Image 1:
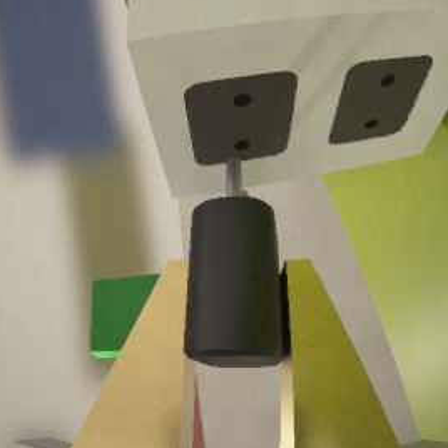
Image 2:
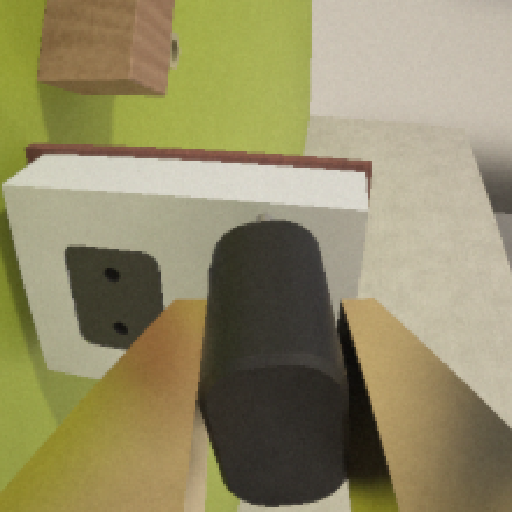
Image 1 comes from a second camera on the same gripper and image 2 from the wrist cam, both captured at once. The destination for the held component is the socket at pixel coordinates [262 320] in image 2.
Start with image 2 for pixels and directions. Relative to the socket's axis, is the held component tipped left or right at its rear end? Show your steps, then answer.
Leading end at [269, 255]
50 mm back along its center line: [279, 417]
If it were straight, that would be at [226, 408]
The difference has a component of 53.1 px right
At about 6.12 px/mm, that's 53.1 / 6.12 = 8.7 mm
Its rear end leans asin(8.7 / 50) = 10° that way, so its leading end points left
So: Right

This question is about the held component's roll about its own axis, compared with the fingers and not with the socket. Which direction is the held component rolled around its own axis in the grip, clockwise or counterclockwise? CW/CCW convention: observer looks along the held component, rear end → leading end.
Counterclockwise

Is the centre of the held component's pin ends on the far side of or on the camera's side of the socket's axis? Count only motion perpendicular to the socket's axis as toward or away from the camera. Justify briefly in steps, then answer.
Image 2: leading end at [269, 255], socket at [262, 320]
Image 1: leading end at [238, 177], socket at [242, 124]
Let g be the gap along the axis, d the offset away from image 2's camera, and s the offset to the right in image 2
s ≈ -2.4 mm
In image 2 it looks -15.6 mm out along the axis: 0.62 g + 0.78 d + 0.01 s = -15.6
In image 1 it looks 15.8 mm out along the axis: 0.78 g - 0.59 d - 0.21 s = 15.8
Solving: g = 2.8 mm, d = -22.2 mm
So: Camera's side

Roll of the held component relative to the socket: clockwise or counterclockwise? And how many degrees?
8 degrees counterclockwise
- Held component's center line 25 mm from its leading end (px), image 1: [238, 251]
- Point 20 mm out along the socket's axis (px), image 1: [258, 187]
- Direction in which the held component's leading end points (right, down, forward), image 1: [0.04, -0.77, 0.64]
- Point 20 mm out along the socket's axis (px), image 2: [249, 371]
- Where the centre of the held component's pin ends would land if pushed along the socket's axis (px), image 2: [271, 249]
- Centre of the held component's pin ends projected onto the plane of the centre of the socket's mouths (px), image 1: [236, 169]

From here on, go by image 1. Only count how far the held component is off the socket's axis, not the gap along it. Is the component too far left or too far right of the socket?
left
